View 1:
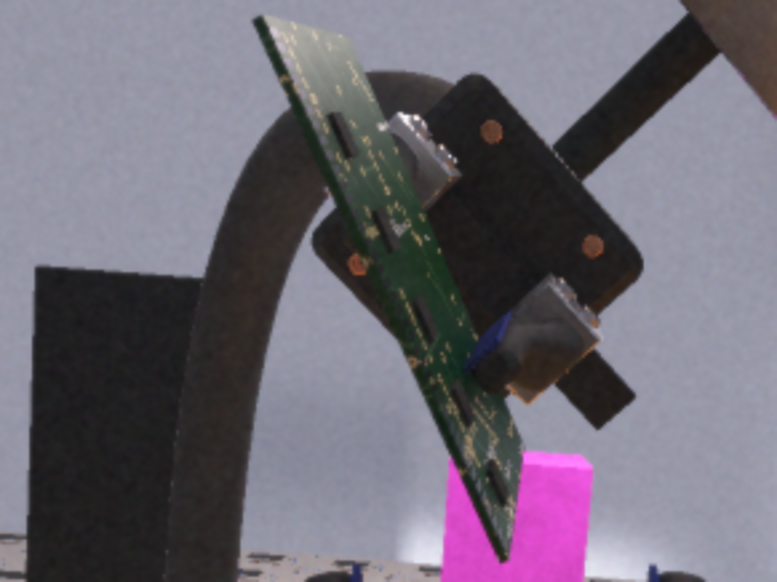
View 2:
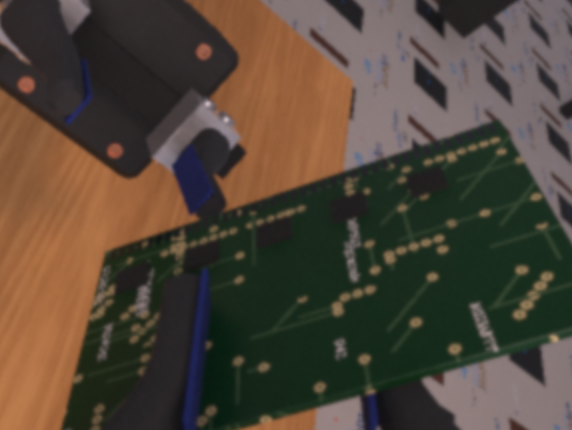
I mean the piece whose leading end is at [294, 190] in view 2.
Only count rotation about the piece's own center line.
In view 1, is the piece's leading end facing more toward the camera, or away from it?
Toward

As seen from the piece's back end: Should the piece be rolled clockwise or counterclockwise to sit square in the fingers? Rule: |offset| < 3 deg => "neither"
Clockwise

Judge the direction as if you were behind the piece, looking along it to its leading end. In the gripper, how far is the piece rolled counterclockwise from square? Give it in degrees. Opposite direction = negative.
21

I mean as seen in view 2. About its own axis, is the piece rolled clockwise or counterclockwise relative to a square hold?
Counterclockwise
